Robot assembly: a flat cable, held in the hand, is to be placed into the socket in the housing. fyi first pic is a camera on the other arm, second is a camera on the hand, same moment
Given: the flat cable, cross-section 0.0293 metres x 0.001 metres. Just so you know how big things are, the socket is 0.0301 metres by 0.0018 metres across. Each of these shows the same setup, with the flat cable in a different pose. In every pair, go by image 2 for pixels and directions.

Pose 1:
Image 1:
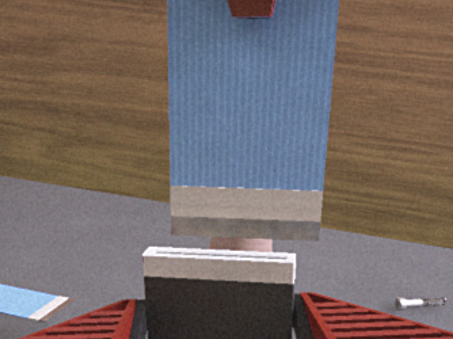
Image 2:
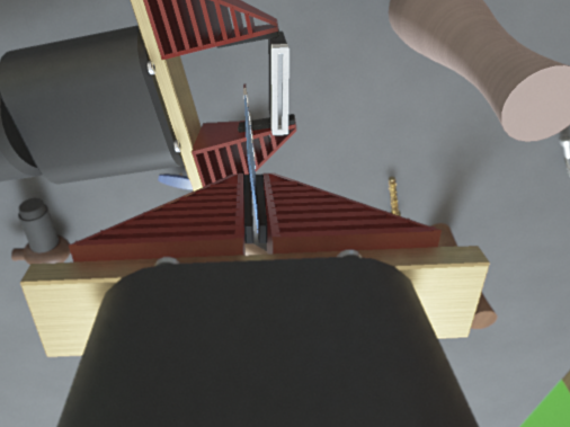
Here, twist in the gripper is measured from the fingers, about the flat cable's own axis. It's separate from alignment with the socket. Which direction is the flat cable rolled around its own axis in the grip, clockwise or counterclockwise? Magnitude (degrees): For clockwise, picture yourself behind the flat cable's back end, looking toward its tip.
counterclockwise, 4.8 deg

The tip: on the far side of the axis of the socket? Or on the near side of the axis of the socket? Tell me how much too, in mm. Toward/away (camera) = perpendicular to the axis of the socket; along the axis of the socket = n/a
far side, 5.7 mm

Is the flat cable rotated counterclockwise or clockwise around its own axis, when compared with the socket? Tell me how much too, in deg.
counterclockwise, 4.8 deg

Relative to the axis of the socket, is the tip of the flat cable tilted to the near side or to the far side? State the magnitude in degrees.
near side, 1.3 deg

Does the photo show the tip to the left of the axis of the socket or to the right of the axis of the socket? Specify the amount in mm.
left, 12.9 mm

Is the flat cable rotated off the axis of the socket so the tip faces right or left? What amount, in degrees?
left, 0.1 deg

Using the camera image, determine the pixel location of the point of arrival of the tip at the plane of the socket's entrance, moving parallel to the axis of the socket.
(248, 112)

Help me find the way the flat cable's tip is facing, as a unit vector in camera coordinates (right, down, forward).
[-0.06, -0.52, 0.85]

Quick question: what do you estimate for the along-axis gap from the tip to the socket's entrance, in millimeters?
8.2 mm

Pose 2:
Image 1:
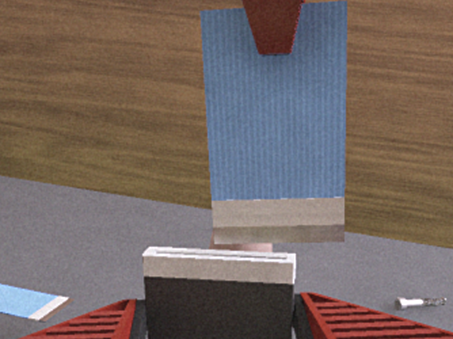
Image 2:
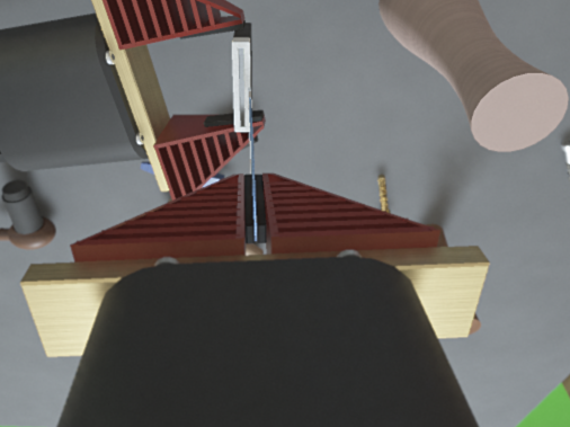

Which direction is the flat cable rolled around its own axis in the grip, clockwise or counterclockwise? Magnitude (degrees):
0.0 deg

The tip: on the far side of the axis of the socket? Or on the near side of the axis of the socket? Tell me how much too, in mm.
far side, 12.7 mm

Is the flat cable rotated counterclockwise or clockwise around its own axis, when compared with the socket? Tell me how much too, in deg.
counterclockwise, 0.9 deg

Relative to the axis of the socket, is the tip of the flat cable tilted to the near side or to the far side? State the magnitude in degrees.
far side, 3.6 deg

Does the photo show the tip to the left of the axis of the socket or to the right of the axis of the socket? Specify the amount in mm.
right, 4.3 mm

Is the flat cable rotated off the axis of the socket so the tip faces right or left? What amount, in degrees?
left, 2.8 deg

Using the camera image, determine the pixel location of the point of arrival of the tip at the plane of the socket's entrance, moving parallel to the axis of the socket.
(250, 122)

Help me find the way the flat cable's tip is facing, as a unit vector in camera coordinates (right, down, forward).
[-0.05, -0.48, 0.87]

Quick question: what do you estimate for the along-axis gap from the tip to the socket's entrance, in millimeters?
2.5 mm
